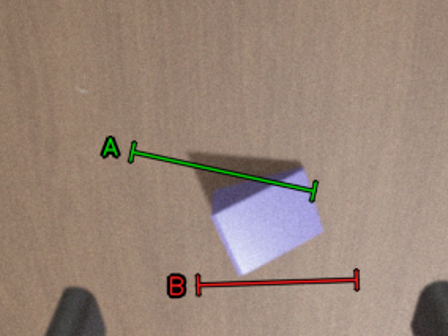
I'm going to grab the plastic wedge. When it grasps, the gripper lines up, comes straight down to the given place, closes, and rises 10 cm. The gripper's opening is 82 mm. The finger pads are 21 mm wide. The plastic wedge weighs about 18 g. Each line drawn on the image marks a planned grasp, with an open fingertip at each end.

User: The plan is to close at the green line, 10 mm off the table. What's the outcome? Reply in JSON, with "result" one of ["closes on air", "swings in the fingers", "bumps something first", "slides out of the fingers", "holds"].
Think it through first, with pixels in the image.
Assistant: Open fingertips: (132, 152) and (313, 191)
Way in: clear.
The fingers overlap it by 6 mm from their tips.
They meet a corner or a slope.
That's too steep for friction to hold.
Answer: {"result": "slides out of the fingers"}
